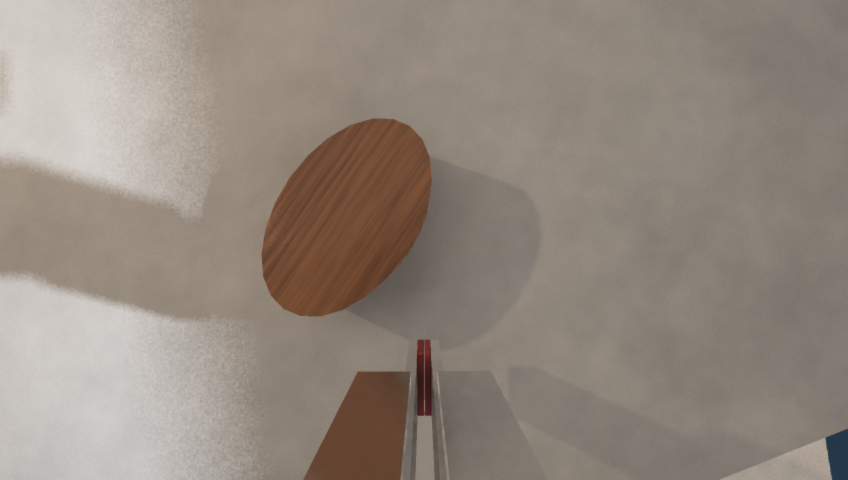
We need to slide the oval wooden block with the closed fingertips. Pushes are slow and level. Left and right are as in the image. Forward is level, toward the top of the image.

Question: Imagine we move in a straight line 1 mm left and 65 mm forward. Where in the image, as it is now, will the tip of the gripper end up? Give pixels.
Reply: (421, 192)

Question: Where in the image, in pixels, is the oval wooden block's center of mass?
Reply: (355, 220)

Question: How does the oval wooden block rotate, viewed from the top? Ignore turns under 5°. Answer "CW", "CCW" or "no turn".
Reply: CCW

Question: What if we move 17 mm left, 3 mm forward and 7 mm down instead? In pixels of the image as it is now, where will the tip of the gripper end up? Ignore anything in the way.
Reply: (379, 353)

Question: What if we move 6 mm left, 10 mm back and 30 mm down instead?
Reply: (411, 369)
